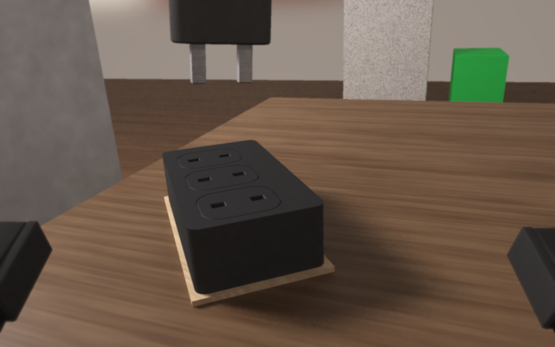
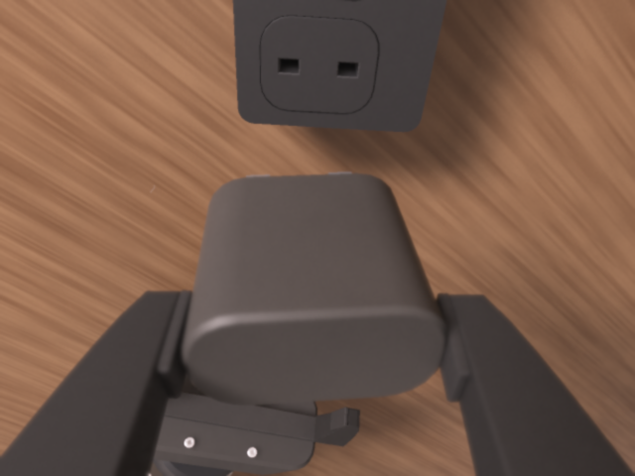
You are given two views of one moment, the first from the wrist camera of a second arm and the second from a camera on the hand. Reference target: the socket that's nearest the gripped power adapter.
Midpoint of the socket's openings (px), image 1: (238, 201)
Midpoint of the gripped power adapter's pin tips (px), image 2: (299, 179)
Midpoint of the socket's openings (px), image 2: (318, 68)
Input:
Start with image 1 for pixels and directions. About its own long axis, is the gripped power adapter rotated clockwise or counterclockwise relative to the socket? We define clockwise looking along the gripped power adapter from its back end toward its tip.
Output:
Counterclockwise
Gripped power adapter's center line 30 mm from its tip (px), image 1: (221, 14)
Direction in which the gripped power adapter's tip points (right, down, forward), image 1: [-0.03, 0.94, 0.33]
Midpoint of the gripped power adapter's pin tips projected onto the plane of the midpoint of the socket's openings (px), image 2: (304, 91)
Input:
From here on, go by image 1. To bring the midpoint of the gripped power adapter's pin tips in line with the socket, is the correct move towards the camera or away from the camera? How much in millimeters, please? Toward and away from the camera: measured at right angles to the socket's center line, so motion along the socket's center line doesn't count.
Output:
Away, 10 mm
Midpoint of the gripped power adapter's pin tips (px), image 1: (221, 83)
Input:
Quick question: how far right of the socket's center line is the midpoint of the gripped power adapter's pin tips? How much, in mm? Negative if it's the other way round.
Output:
-3
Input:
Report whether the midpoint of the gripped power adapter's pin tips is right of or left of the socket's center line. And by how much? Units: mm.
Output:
Left, 3 mm
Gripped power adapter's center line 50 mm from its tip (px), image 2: (313, 316)
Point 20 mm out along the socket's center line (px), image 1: (235, 166)
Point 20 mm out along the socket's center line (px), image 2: (318, 87)
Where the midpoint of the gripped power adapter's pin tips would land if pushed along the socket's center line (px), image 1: (233, 209)
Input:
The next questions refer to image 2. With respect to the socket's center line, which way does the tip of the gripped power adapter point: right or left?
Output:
Left
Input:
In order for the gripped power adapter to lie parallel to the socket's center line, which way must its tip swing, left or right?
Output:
Right
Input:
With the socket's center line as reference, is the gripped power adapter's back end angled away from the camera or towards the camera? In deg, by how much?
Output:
0 deg
